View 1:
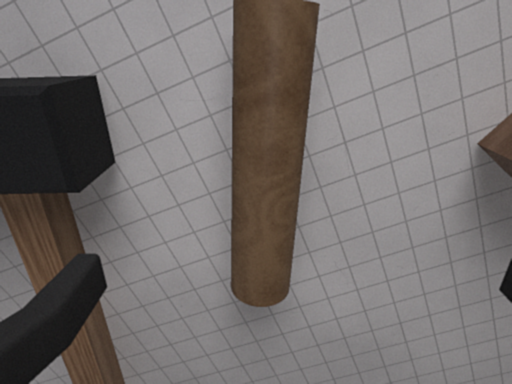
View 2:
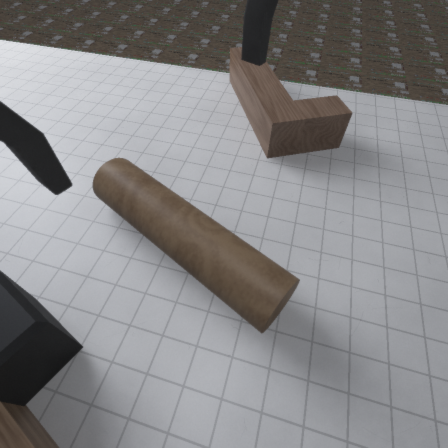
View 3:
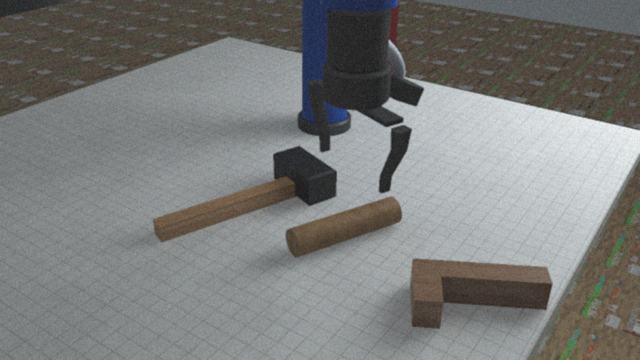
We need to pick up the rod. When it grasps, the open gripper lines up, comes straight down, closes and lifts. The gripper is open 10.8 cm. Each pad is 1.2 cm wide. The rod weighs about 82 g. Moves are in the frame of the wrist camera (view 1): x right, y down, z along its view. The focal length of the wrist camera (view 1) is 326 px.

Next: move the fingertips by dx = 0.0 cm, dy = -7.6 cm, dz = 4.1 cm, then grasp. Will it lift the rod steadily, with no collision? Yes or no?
No
